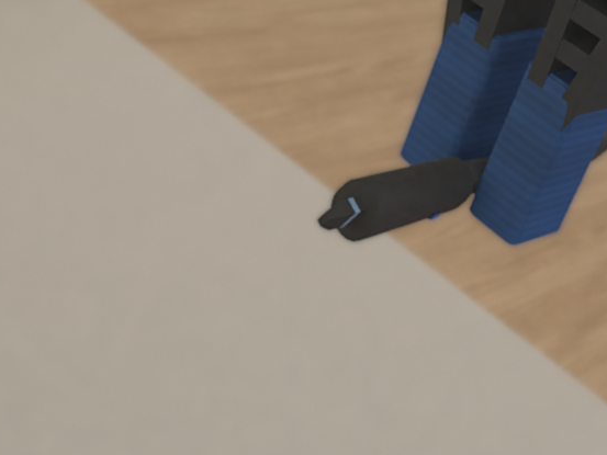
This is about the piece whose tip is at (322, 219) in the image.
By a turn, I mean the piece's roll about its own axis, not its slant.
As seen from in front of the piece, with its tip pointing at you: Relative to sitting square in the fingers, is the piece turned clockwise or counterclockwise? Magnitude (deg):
Clockwise, 25°
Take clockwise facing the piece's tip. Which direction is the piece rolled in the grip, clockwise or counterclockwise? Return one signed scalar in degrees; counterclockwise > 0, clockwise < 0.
-25
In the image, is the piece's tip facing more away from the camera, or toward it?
Toward
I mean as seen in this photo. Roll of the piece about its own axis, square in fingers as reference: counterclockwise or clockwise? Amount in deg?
Clockwise, 25°
